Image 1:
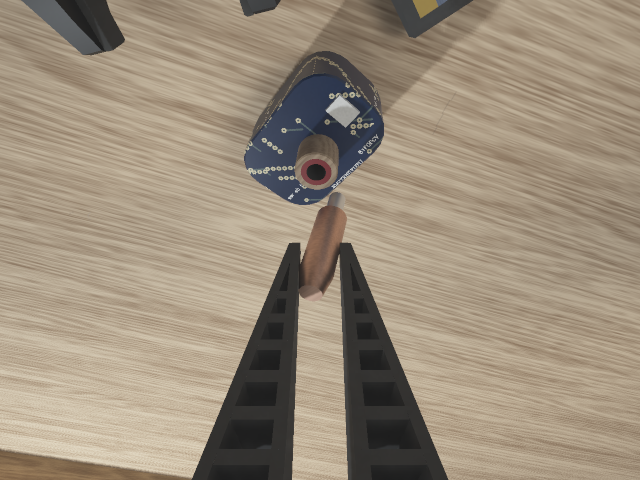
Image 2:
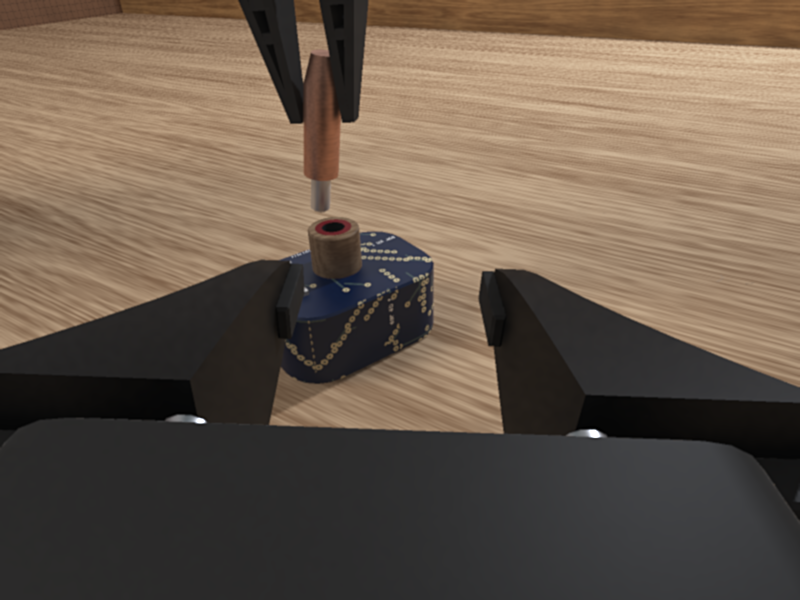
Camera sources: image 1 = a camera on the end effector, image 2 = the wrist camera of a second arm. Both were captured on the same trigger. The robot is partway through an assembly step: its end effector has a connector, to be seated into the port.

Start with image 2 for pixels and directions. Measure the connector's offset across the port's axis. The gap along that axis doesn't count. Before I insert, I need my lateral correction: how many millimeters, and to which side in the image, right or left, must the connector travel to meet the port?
3.0 mm, right
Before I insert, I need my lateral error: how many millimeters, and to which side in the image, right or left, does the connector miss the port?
3.0 mm, left
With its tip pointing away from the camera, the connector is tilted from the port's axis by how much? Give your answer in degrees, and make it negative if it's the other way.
4.1
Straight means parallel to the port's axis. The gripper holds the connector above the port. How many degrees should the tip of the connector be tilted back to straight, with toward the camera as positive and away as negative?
+4.1°
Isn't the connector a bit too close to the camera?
No
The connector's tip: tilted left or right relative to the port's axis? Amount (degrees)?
left, 7.1°
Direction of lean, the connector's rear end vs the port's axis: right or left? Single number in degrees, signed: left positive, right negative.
-7.1
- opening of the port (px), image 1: (316, 172)
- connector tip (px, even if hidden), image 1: (337, 197)
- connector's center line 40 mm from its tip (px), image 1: (312, 287)
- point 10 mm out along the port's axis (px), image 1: (314, 190)
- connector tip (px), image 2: (320, 209)
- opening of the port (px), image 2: (333, 227)
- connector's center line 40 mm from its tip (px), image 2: (323, 61)
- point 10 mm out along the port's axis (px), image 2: (329, 192)
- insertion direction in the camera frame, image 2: [0.04, 0.83, 0.55]
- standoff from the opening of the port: 0.4 mm
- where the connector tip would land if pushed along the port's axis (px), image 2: (320, 210)
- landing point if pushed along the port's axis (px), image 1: (337, 196)
